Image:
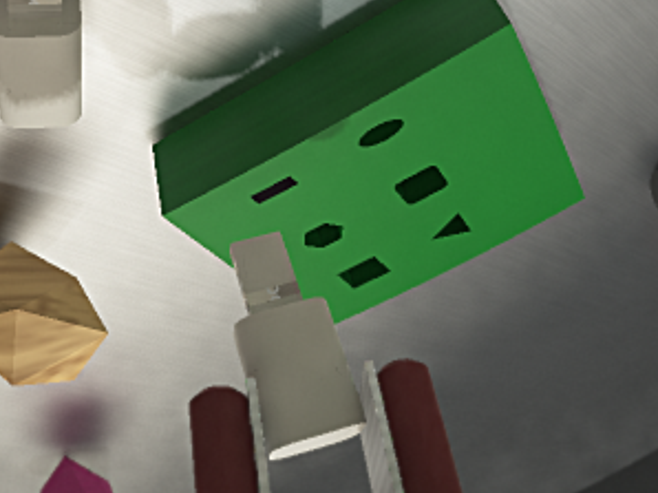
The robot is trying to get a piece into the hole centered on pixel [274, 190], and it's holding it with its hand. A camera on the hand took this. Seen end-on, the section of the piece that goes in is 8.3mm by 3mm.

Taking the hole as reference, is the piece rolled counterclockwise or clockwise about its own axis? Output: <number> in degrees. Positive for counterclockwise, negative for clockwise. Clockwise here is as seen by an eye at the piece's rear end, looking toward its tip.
-31

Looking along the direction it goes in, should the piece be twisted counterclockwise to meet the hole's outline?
Yes.

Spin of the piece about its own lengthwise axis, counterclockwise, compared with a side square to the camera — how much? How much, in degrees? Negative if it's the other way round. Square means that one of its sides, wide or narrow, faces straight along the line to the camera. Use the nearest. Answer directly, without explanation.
-10

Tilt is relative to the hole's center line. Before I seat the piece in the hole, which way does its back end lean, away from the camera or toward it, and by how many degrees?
Away from the camera, by 10 degrees.

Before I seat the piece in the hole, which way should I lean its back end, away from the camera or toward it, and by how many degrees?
Toward the camera, by 10 degrees.

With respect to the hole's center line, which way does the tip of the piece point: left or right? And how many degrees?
4° left

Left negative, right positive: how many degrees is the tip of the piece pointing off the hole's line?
-4°

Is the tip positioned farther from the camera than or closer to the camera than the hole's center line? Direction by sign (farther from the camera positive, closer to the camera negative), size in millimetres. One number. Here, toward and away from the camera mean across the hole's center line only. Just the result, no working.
-10.5

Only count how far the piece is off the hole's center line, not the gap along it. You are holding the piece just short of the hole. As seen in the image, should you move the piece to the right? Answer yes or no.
Yes

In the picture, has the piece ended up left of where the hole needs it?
Yes
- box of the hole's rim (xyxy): [249, 175, 298, 204]
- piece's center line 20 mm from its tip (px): [290, 355]
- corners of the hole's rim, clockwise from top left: [249, 196], [290, 175], [298, 183], [258, 204]
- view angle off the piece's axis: 67°
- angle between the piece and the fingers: 18°
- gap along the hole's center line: 16.6 mm
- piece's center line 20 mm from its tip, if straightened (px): [278, 350]
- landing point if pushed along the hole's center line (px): [236, 162]
